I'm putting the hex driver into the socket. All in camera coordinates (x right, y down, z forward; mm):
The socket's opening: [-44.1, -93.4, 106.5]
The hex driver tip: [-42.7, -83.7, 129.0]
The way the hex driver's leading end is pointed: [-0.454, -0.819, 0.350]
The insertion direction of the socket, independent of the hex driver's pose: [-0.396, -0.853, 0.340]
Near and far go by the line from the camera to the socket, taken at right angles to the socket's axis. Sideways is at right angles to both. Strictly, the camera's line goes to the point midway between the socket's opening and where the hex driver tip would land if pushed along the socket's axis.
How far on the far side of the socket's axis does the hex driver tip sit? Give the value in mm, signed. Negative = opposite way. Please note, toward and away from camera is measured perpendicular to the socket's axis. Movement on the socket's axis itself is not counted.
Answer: 24.4
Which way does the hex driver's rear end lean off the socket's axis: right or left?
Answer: Right
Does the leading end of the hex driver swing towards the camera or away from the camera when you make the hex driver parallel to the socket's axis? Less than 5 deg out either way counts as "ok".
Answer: ok
